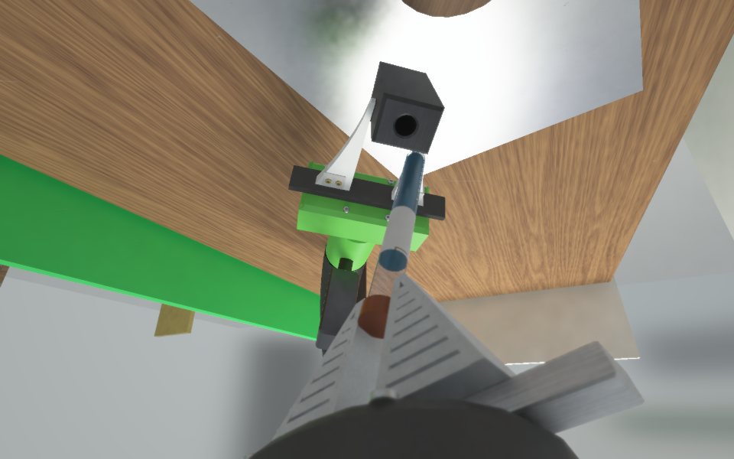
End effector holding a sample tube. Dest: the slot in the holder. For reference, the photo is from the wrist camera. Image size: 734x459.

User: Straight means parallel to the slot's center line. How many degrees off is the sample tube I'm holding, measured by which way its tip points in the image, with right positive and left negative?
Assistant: 11°
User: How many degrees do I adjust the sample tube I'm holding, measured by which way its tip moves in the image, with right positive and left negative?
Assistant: -11°
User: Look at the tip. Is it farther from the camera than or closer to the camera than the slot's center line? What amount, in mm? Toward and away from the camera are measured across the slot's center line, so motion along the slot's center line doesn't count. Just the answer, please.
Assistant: Farther, 10.5 mm
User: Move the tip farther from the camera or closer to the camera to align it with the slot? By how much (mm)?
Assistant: Closer, 10.5 mm
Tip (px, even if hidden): (415, 158)
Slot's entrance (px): (405, 126)
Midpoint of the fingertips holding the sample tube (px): (385, 293)
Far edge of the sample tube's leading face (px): (417, 166)
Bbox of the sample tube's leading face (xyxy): [406, 150, 424, 166]
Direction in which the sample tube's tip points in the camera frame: [0.20, -0.59, 0.78]
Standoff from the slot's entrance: 18.7 mm
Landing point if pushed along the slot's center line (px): (411, 143)
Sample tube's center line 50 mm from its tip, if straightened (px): (429, 213)
